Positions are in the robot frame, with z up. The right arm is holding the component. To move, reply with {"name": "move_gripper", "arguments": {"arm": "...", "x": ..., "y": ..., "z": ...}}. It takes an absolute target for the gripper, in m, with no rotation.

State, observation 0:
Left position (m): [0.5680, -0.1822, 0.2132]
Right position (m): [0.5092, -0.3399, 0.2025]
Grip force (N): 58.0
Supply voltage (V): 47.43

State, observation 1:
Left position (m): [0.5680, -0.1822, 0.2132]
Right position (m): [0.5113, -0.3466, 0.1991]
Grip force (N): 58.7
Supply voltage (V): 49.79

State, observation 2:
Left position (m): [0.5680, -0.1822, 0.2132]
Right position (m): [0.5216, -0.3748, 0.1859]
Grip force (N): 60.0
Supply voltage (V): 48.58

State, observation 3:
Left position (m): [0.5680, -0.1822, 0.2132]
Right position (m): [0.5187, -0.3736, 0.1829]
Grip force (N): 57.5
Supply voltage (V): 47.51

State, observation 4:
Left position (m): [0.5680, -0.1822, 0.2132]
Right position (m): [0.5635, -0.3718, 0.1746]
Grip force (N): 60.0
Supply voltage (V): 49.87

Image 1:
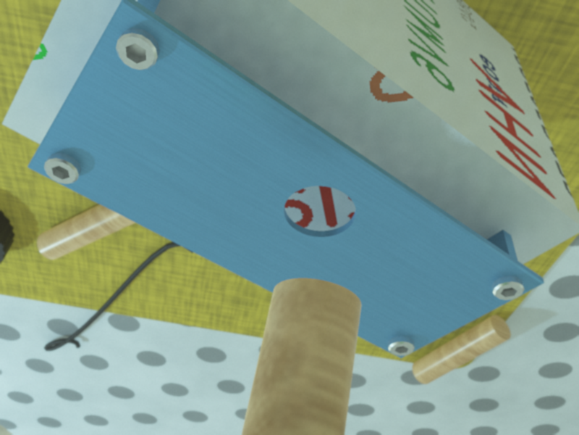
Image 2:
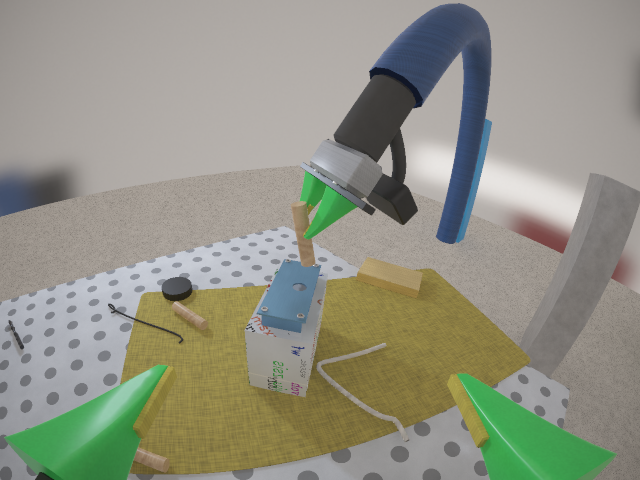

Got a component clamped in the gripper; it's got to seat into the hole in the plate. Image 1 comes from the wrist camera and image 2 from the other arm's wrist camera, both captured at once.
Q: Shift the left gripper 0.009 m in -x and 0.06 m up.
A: {"name": "move_gripper", "arguments": {"arm": "left", "x": 0.5590, "y": -0.1822, "z": 0.2732}}
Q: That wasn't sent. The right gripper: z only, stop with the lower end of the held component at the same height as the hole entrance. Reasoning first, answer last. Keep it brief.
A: Now at [0.5635, -0.3718, 0.1746]
Move by [0.0000, 0.0000, -0.0260]
x: 0.5635 + 0.0000 = 0.5635
y: -0.3718 + 0.0000 = -0.3718
z: 0.1746 - 0.0260 = 0.1486
Final answer: {"name": "move_gripper", "arguments": {"arm": "right", "x": 0.5635, "y": -0.3718, "z": 0.1486}}
